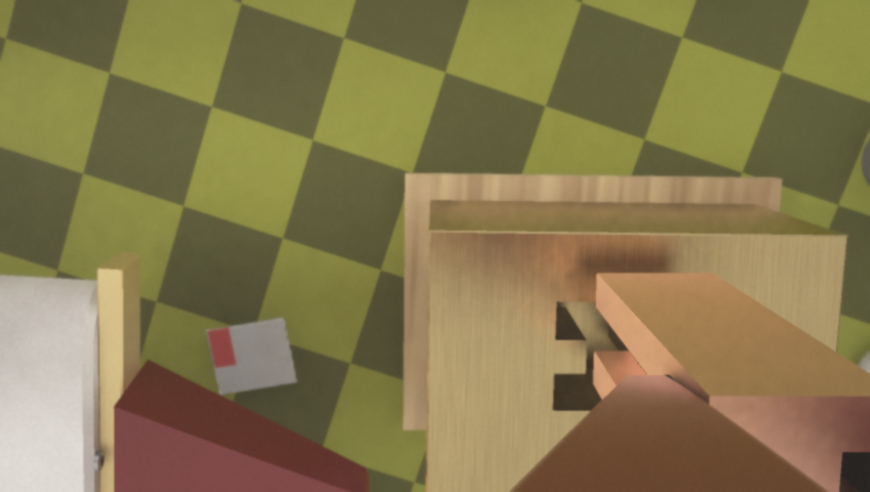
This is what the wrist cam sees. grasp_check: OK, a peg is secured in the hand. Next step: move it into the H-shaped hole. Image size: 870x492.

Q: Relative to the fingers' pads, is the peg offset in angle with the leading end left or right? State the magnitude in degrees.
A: 0°

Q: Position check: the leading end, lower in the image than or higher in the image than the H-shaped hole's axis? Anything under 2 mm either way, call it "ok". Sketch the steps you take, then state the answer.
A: Leading end at (652, 328), H-shaped hole at (611, 357)
Gap along the axis ≈ 14.2 mm
Pushed straight in, it lands at (637, 313)
Its miss has a component of 44.2 px up in the image
Scale that way ≈ 3.98 px/mm
Offset = 44.2 / 3.98 = 11.1 mm
Answer: higher

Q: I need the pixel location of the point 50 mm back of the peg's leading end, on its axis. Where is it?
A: (724, 406)

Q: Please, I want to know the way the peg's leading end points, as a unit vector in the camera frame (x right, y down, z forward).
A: [0.00, -0.17, 0.99]

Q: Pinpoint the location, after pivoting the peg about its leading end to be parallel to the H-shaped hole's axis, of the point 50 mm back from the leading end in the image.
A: (724, 406)
